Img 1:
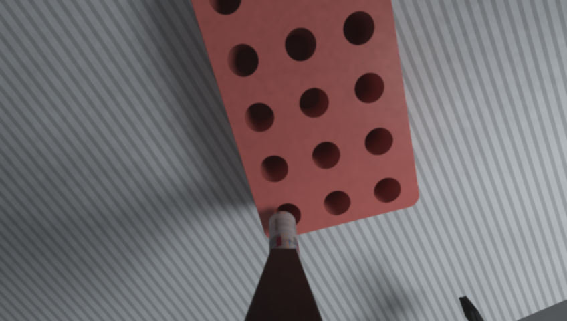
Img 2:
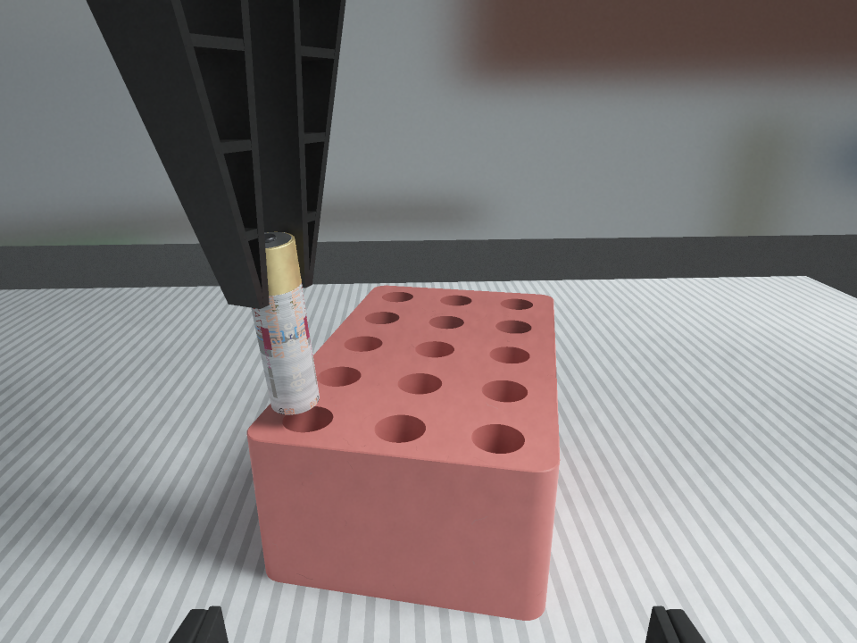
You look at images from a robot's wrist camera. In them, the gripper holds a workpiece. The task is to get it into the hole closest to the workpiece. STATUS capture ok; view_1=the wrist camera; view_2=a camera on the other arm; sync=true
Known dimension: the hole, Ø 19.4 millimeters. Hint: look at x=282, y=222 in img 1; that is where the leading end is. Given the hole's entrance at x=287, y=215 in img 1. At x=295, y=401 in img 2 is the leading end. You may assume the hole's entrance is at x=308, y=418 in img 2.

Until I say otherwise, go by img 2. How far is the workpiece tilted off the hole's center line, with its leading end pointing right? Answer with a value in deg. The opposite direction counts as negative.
3.6
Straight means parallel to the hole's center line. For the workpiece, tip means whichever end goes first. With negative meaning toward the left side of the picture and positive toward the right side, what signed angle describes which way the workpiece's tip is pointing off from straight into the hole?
+3.6°
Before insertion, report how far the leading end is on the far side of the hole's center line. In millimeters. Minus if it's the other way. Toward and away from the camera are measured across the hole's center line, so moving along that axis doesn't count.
1.7
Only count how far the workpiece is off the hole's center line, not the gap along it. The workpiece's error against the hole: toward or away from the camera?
Away
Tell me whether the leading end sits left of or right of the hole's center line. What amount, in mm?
Left, 4.0 mm
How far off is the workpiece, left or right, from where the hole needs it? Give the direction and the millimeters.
4.0 mm left
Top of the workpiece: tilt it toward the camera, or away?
Away
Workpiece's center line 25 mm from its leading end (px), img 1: x=283, y=245
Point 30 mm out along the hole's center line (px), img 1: x=289, y=237
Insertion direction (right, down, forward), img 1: [-0.03, -0.29, 0.96]
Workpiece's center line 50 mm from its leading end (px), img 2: x=273, y=281
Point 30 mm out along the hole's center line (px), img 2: x=301, y=348
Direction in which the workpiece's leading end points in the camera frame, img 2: [0.04, 0.89, 0.46]
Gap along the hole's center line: 7.4 mm
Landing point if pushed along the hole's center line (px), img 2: x=297, y=417
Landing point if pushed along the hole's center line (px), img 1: x=281, y=217
